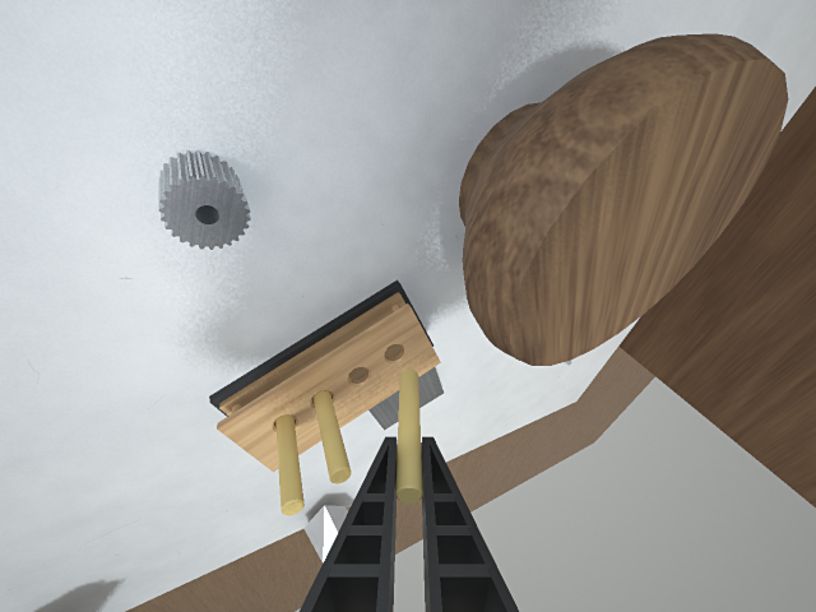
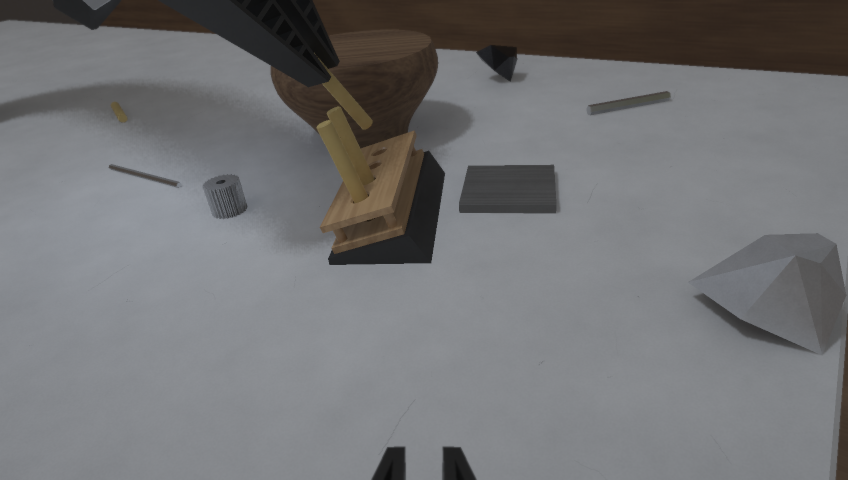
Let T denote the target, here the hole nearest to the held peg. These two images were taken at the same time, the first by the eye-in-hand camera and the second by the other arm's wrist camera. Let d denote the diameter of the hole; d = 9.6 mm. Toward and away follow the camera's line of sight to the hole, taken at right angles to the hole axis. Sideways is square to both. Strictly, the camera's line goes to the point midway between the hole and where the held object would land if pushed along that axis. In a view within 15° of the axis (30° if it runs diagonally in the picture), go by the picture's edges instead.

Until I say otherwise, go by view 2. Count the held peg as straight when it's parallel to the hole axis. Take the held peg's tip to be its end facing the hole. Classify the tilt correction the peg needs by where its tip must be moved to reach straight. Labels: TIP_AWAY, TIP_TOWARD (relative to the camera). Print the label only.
TIP_TOWARD
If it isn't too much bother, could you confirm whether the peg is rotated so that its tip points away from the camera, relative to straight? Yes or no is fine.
Yes
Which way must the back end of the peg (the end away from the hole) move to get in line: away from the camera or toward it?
Away from the camera
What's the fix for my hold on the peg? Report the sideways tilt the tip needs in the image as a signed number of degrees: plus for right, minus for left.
-15°
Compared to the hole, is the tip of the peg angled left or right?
Right.
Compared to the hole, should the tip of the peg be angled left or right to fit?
Left.
